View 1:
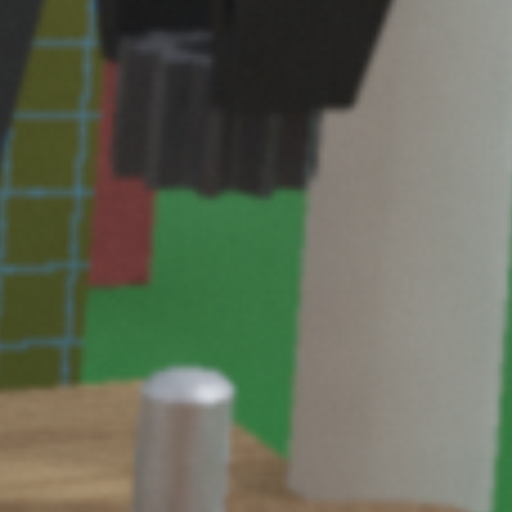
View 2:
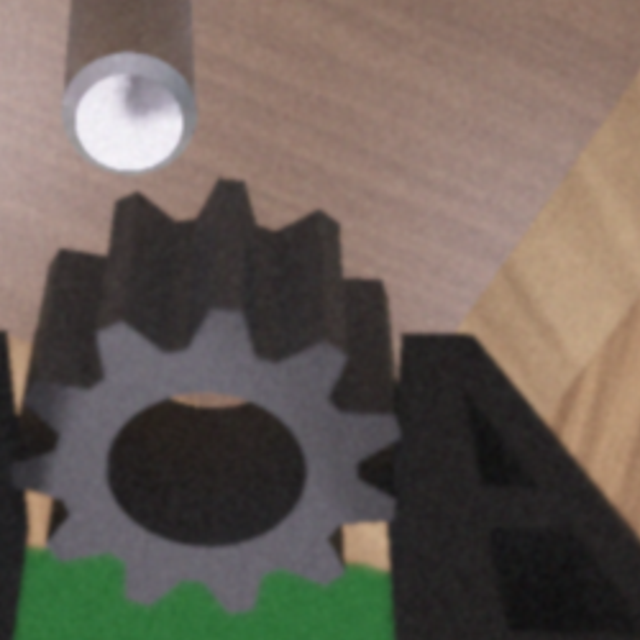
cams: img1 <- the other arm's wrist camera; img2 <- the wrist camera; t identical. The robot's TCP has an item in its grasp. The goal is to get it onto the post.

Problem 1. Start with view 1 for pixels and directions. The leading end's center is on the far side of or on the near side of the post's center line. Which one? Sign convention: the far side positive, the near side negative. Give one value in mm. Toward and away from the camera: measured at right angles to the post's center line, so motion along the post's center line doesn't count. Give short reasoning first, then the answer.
View 1: leading end at (212, 173), post at (187, 378)
View 2: leading end at (212, 335), post at (129, 122)
Let g be the gap along the axis, d the offset away from view 1's camera, and s the offset to the right in view 1
s ≈ 1.3 mm
In view 1 it looks 25.8 mm out along the axis: 0.97 g + 0.26 d = 25.8
In view 2 it looks 6.6 mm across the axis (right is positive): 0.9 d - 0.43 s = 6.6
Solving: g = 24.5 mm, d = 8.0 mm
Final answer: 8.0

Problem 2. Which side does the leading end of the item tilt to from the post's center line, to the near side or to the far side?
far side

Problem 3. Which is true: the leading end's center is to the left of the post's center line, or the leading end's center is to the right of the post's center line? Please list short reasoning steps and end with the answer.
Leading end at (212, 173), post at (187, 378)
Gap along the axis ≈ 24.6 mm
Pushed straight on, it lands at (199, 362)
Its miss has a component of 10.1 px right
Scale that way ≈ 7.85 px/mm
Offset = 10.1 / 7.85 = 1.3 mm
Final answer: right

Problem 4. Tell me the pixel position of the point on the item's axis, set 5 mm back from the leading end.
(216, 135)

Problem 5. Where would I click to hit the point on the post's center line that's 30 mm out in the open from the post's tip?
(205, 141)

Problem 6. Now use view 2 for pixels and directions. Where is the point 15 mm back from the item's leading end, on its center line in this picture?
(206, 460)

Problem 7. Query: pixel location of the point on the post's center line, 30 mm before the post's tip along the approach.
(126, 325)

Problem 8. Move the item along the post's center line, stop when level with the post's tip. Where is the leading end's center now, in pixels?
(204, 171)
